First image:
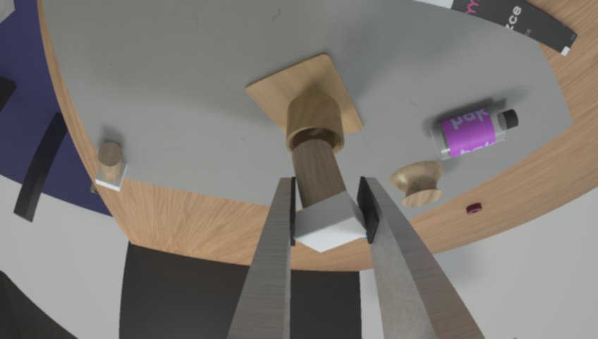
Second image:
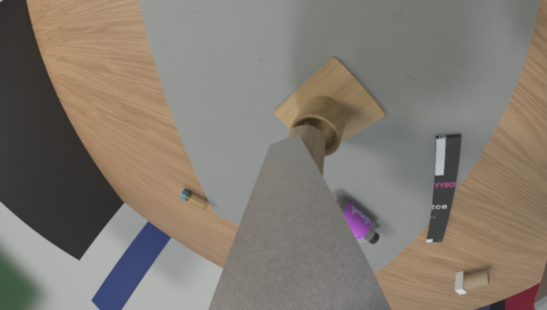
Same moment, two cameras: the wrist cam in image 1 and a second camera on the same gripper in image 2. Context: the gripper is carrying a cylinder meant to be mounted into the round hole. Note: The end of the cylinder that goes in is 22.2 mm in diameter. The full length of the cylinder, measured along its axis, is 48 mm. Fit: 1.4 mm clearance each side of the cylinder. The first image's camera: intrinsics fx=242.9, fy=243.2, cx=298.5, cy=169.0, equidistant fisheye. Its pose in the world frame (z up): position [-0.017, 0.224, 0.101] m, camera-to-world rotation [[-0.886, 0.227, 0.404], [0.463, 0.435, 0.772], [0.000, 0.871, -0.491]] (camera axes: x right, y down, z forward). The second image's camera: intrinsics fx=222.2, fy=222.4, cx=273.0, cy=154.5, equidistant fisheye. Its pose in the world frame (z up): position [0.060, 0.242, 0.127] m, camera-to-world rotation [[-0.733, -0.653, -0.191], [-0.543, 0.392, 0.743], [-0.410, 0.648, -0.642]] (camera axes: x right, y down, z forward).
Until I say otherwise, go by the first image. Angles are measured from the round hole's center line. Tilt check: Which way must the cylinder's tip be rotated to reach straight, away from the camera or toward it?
The tip must be rotated 8.4° toward the camera.
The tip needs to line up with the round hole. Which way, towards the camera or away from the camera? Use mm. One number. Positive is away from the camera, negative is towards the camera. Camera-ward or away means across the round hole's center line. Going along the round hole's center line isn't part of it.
-3
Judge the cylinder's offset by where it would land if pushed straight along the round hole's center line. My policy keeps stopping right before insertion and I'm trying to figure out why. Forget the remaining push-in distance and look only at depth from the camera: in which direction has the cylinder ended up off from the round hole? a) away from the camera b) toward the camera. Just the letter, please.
a
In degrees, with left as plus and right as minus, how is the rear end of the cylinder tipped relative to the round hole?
-10.9°
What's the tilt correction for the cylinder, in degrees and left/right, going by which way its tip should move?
10.9° right
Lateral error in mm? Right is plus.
-2 mm
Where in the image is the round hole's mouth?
[315, 144]
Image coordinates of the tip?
[311, 154]
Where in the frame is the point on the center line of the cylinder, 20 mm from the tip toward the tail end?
[320, 184]
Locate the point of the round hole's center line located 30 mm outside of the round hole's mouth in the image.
[317, 196]
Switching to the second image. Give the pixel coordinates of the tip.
[306, 139]
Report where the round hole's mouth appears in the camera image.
[314, 137]
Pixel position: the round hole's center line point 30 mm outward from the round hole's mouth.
[297, 172]
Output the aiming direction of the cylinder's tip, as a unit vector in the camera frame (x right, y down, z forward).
[0.20, -0.76, 0.62]
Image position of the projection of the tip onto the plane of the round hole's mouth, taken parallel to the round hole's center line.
[308, 135]
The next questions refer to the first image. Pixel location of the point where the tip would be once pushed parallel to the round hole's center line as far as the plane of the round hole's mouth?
[311, 147]
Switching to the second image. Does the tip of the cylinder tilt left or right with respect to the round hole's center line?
Left
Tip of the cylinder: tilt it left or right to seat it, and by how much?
Right by 13.5°
